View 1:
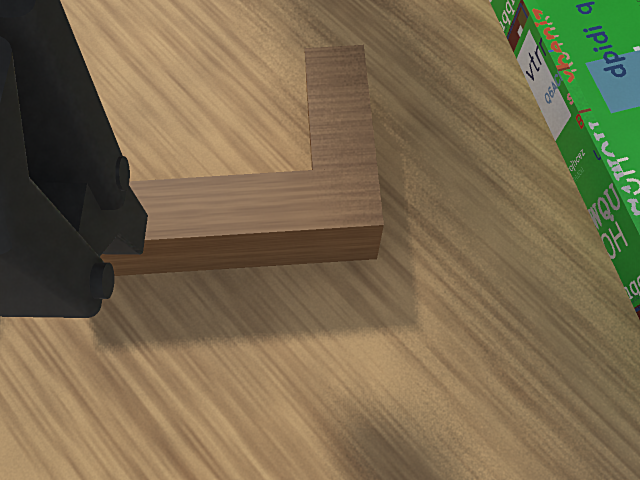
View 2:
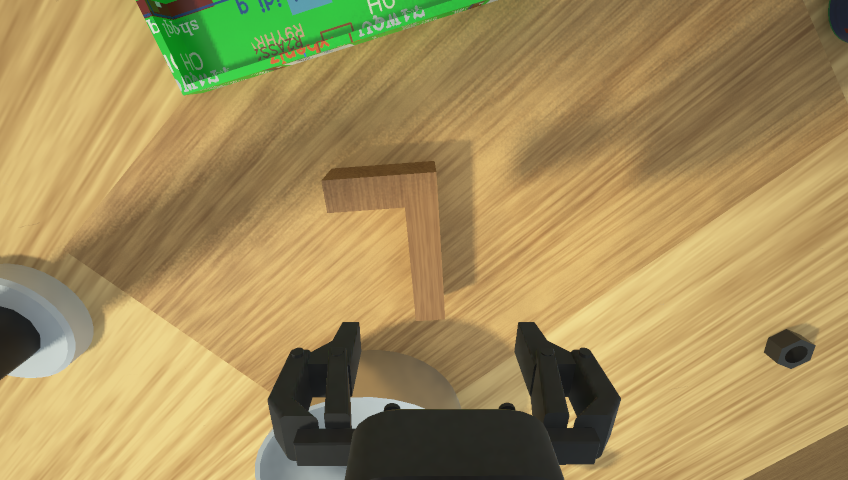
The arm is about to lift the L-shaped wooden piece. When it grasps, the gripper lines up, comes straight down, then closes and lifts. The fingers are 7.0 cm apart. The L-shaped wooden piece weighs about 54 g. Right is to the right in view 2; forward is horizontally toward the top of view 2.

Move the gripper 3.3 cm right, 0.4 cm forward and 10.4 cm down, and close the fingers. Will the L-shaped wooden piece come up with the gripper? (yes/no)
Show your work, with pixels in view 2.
Open fingertips: (428, 235) and (529, 236)
Their height above the table: 0.6 cm
Way in: a finger hits the L-shaped wooden piece at (428, 261).
Answer: no

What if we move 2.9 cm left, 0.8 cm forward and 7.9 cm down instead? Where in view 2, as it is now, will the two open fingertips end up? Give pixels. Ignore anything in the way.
(330, 247) and (442, 248)

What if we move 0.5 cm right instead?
(371, 337) and (527, 337)
